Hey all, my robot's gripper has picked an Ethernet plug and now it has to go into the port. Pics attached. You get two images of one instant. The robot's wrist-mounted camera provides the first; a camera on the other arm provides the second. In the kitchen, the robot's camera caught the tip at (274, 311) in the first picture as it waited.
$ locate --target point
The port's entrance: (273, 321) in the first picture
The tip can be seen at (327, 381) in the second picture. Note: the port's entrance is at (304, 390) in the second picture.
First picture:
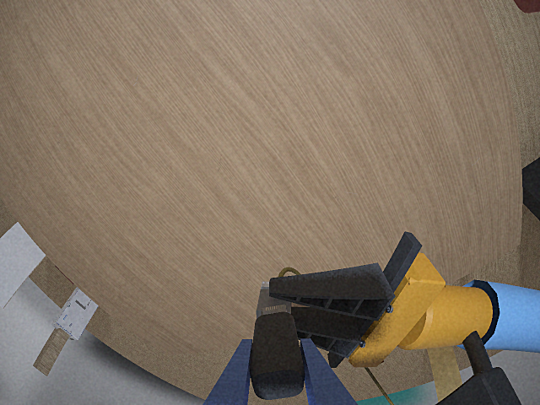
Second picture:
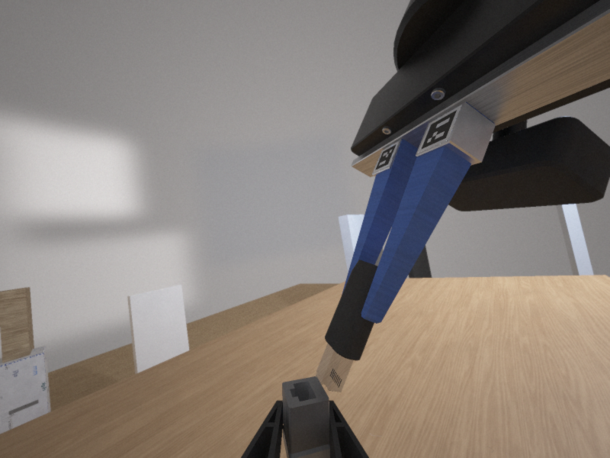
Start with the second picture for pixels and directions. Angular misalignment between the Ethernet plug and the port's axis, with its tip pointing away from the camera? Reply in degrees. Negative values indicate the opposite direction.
-1
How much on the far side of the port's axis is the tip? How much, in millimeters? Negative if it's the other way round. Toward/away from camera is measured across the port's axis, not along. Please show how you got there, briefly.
The second picture: tip at (327, 381), port at (304, 390)
The first picture: tip at (274, 311), port at (273, 321)
Let g be the gap along the axis, d the offset away from the second picture's camera, and s the offset to the right in the second picture
s ≈ 10.4 mm
In the second picture it looks 2.8 mm out along the axis: 0.86 g + 0.51 d - 0.03 s = 2.8
In the first picture it looks 0.0 mm across the axis (right is positive): -0.98 d + 0.21 s = 0.0
Solving: g = 2.3 mm, d = 2.2 mm
=> 2.2
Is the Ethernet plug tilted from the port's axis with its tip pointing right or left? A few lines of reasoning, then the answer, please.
Tip at (327, 381)
50 mm back along its center line: (370, 275)
If it were straight, that would be at (324, 266)
The difference has a component of 46.5 px right
At about 2.19 px/mm, that's 46.5 / 2.19 = 21.2 mm
Its tail end leans asin(21.2 / 50) = 25° that way, so its tip points left
=> left
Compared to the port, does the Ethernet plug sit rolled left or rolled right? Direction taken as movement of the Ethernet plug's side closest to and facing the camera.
right
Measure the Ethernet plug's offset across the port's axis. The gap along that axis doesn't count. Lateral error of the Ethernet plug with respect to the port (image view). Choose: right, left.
Right
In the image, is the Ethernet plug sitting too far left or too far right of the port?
Right
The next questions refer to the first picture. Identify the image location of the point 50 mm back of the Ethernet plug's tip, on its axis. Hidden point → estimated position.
(277, 376)
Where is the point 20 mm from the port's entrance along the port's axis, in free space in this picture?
(269, 353)
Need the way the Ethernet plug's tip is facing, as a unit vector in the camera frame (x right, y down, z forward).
[0.00, 0.00, 1.00]
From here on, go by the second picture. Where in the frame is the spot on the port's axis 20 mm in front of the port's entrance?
(303, 341)
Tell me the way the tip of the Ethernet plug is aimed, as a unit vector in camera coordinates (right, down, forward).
[-0.40, 0.91, -0.09]
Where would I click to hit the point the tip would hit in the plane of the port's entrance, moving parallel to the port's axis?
(328, 387)
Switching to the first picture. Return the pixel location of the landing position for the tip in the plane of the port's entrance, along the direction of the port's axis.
(275, 308)
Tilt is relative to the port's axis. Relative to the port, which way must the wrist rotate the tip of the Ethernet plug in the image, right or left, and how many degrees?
Right, 4 degrees
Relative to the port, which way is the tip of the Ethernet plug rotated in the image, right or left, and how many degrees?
Left, 4 degrees
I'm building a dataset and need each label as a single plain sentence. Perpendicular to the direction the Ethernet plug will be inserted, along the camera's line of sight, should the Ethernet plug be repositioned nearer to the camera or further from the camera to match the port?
It should be repositioned further from the camera.
